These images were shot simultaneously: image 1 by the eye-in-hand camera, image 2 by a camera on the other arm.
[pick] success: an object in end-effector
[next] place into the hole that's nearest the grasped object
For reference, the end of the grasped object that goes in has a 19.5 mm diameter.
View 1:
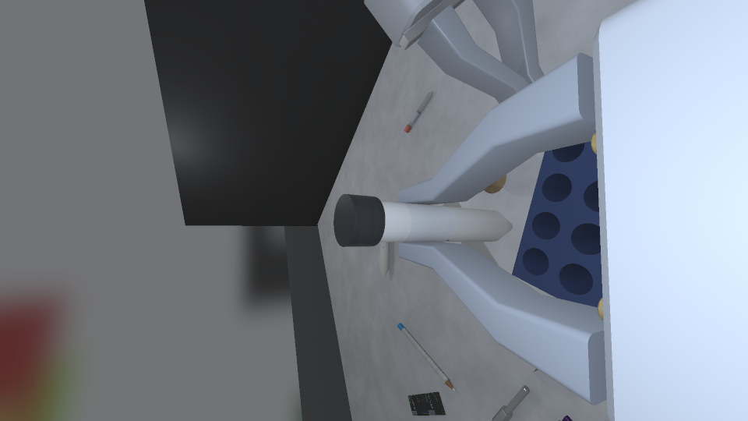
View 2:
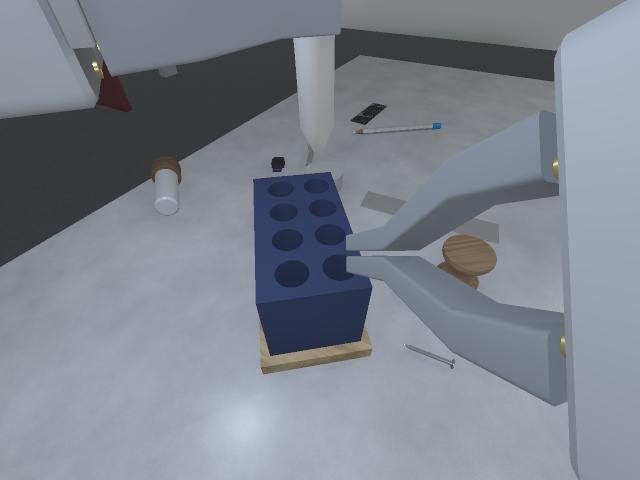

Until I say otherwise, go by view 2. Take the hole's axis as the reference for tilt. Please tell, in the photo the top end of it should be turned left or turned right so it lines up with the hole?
right
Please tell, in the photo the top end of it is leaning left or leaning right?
left
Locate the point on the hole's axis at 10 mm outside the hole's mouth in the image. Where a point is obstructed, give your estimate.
(322, 196)
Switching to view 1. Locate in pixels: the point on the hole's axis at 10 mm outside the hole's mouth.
(537, 225)
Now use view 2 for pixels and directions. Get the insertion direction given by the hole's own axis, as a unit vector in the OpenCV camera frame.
[0.00, 0.71, 0.71]
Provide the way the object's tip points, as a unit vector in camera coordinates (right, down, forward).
[0.03, 0.68, 0.74]
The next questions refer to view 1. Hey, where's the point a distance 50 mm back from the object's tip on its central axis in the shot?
(454, 224)
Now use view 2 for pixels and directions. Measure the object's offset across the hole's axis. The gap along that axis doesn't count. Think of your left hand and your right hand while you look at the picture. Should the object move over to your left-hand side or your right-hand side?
It should move over to the right-hand side.
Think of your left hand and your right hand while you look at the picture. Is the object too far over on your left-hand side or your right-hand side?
It's too far over on the left-hand side.
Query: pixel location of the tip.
(318, 152)
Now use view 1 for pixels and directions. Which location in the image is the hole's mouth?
(545, 225)
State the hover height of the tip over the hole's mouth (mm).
45.0 mm
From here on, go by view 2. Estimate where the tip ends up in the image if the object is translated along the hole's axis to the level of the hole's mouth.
(318, 208)
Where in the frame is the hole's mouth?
(322, 207)
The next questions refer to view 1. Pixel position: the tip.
(509, 226)
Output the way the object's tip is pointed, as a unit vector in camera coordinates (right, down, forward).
[0.87, 0.05, 0.50]
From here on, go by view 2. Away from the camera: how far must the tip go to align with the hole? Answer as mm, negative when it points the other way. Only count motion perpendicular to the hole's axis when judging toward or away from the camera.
1.1
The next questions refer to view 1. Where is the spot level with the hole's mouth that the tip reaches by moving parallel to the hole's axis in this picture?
(550, 226)
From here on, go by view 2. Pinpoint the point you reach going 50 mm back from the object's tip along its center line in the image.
(314, 63)
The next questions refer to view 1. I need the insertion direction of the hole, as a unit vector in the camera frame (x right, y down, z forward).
[0.89, 0.03, 0.46]
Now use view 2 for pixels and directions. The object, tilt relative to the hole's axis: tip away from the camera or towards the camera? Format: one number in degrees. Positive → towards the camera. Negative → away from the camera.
-2
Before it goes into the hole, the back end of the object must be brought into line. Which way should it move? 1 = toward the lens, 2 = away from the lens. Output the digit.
2
